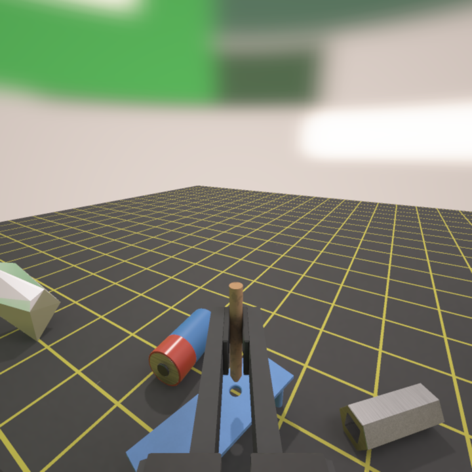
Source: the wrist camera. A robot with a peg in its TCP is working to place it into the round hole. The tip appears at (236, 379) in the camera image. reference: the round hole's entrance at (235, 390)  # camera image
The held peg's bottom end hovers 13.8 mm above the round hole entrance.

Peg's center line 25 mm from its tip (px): (236, 338)
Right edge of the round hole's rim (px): (241, 390)
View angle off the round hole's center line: 40°
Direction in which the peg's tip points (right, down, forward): [0.00, 0.94, 0.33]
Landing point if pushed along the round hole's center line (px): (236, 400)
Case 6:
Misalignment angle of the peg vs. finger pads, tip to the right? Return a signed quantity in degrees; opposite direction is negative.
0
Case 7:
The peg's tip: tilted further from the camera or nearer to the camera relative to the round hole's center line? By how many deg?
0°
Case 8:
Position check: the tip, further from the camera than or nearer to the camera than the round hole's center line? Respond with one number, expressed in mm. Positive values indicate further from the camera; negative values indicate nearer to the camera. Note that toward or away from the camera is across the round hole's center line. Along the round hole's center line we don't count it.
-5
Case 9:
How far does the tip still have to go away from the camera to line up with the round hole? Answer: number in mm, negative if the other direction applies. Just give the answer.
5
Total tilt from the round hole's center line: 0°
